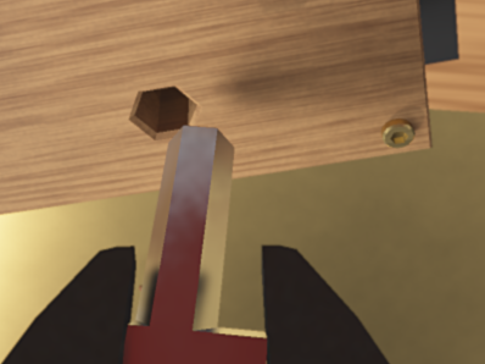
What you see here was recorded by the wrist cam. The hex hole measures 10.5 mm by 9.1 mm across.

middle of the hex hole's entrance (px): (165, 113)
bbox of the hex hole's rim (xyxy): [134, 89, 196, 136]
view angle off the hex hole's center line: 42°
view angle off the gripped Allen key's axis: 54°
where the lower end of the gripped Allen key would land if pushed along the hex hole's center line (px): (202, 93)
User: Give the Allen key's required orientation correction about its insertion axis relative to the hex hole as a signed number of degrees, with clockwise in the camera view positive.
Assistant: -11°
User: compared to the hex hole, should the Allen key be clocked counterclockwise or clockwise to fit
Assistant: counterclockwise
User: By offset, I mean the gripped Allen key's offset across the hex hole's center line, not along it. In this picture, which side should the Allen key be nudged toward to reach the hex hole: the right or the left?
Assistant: It should be nudged toward the left.
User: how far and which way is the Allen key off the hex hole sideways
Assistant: 6 mm right
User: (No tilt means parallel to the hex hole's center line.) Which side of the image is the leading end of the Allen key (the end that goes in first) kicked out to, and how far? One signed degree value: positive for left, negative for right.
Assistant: -5°
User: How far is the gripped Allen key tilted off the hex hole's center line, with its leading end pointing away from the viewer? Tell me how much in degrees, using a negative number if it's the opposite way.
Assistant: -10
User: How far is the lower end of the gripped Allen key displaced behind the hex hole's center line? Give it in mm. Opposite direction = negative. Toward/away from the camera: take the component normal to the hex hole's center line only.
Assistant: -5
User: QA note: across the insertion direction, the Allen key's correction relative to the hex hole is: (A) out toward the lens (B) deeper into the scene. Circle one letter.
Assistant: B
